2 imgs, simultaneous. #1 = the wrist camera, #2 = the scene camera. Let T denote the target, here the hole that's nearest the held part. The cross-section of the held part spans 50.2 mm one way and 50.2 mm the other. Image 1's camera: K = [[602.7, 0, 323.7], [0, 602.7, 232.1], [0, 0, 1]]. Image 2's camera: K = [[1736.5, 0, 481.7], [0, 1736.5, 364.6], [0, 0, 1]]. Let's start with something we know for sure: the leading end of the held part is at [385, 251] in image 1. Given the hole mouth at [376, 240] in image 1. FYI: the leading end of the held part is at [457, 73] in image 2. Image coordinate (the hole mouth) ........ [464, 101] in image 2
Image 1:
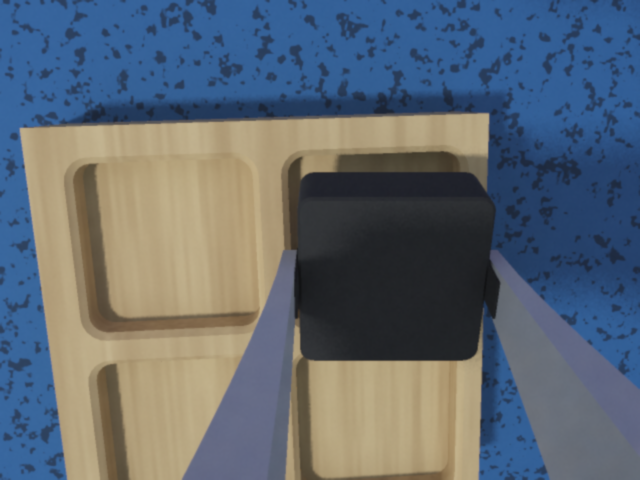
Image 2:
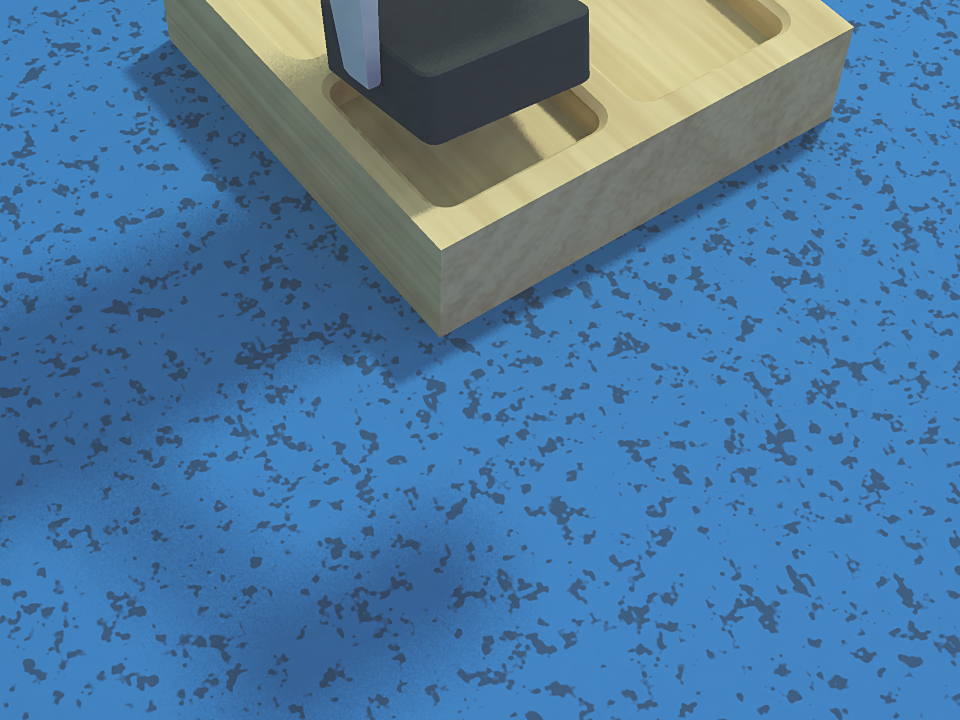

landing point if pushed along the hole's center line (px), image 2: [457, 100]
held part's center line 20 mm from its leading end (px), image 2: [452, 3]
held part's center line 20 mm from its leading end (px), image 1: [392, 285]
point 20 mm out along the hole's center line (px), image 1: [386, 256]
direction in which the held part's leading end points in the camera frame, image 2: [0.05, 0.76, 0.65]
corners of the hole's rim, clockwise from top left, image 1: [286, 157], [462, 151], [459, 317], [294, 325]
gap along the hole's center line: 9.8 mm
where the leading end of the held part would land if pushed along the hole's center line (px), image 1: [380, 243]
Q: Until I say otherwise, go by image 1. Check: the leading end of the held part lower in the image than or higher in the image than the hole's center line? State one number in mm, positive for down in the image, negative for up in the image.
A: 1.2
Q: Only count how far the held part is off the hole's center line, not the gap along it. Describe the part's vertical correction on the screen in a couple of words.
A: Move it up
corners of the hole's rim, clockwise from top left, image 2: [320, 83], [485, 4], [609, 119], [440, 208]
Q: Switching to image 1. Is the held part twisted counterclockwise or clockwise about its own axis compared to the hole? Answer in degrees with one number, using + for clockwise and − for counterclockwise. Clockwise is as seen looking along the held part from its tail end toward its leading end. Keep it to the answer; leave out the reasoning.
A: 1.3
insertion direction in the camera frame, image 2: [-0.03, 0.60, 0.80]
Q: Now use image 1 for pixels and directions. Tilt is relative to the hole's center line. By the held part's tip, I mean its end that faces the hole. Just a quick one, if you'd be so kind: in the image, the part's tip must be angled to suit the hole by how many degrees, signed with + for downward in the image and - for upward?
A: +12.8°
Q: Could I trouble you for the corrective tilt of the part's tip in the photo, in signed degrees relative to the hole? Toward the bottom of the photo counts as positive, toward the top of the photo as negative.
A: +12.8°
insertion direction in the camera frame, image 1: [-0.06, -0.21, 0.98]
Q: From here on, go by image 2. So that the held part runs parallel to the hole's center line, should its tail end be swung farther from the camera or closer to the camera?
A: closer
